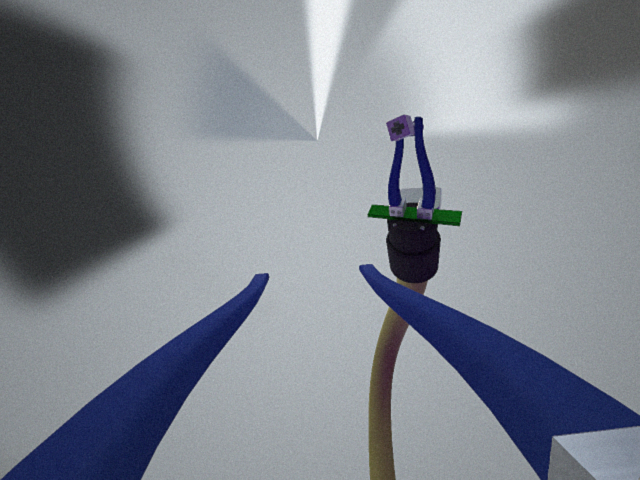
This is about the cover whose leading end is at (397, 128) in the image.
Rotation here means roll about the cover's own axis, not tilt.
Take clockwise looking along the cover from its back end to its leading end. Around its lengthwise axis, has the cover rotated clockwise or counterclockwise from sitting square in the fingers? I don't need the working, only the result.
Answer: clockwise
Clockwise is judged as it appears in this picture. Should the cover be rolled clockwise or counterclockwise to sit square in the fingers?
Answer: clockwise
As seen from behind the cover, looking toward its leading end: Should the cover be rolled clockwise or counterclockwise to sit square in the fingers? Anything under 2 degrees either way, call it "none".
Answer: counterclockwise
